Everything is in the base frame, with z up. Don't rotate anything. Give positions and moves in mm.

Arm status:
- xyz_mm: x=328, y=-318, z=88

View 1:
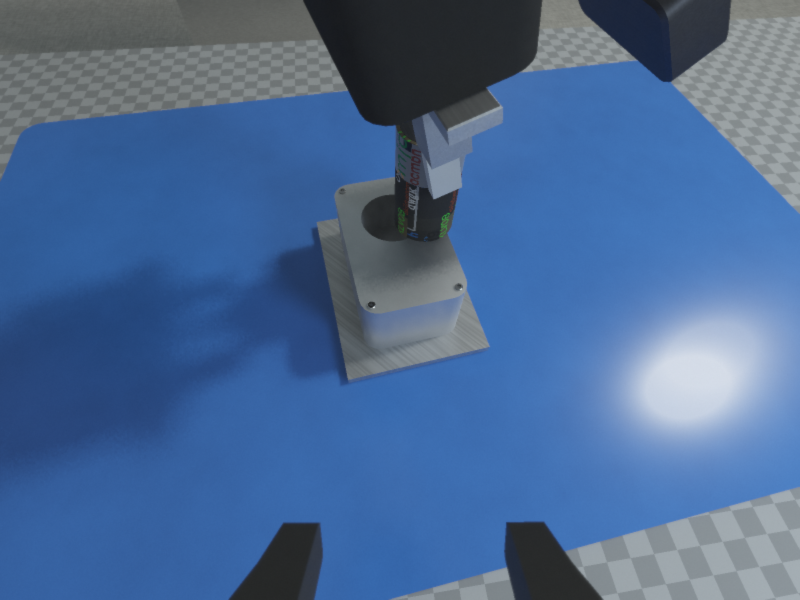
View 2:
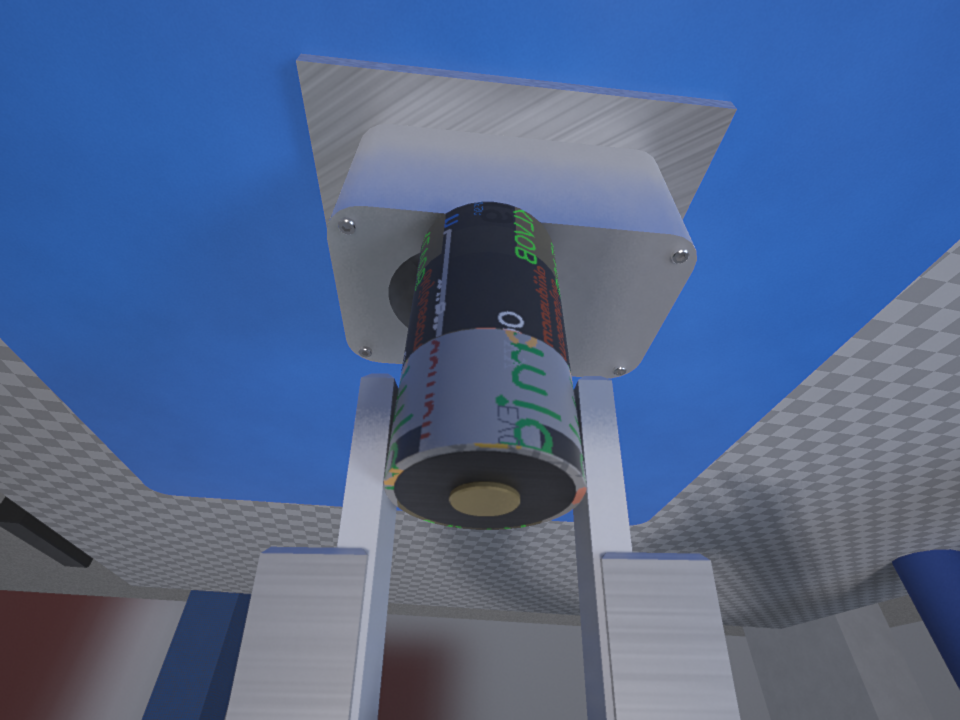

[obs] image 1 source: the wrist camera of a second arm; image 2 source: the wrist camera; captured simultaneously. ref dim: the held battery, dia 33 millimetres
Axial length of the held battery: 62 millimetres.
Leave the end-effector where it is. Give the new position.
x=328, y=-318, z=88
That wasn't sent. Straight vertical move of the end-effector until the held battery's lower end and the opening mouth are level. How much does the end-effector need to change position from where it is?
x=0, y=0, z=-2
